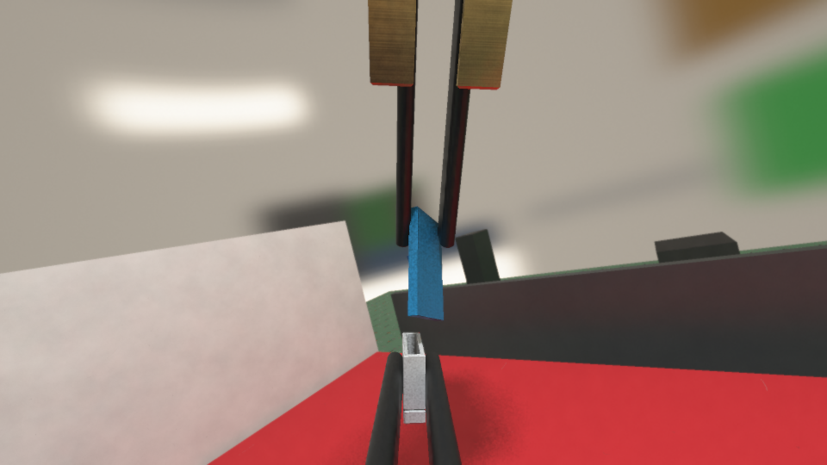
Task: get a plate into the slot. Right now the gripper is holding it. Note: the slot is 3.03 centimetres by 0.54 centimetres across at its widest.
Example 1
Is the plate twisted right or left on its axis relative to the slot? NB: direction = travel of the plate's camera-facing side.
left
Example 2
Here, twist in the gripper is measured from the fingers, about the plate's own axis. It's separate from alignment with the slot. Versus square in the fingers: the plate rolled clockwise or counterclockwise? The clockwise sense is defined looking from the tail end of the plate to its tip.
clockwise
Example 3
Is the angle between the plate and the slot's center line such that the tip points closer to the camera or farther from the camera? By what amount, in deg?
19° closer
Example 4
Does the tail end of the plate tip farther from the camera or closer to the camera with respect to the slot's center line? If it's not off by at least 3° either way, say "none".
farther
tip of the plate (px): x=427, y=318
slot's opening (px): x=412, y=342
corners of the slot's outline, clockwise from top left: x=406, y=333, x=416, y=333, x=420, y=353, x=408, y=354
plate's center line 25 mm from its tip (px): x=426, y=269
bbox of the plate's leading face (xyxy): [407, 315, 443, 320]
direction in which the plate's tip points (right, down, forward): [-0.01, 0.94, -0.35]
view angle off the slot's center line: 72°
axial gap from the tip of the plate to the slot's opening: 11.8 mm
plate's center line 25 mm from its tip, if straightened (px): x=426, y=267
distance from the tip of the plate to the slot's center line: 7.2 mm
